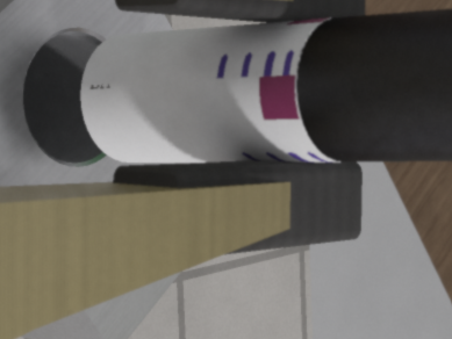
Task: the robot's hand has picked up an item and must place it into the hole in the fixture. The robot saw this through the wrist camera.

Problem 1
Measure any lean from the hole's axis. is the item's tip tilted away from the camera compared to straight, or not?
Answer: no

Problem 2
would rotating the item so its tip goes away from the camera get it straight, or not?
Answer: yes

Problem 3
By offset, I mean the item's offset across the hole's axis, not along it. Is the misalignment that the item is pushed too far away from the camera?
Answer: Yes

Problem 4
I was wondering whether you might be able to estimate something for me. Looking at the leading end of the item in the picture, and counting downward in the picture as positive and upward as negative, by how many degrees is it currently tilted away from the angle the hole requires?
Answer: +3°

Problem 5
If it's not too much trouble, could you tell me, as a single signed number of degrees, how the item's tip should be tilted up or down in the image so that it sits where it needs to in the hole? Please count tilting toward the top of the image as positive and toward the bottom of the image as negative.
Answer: +3°
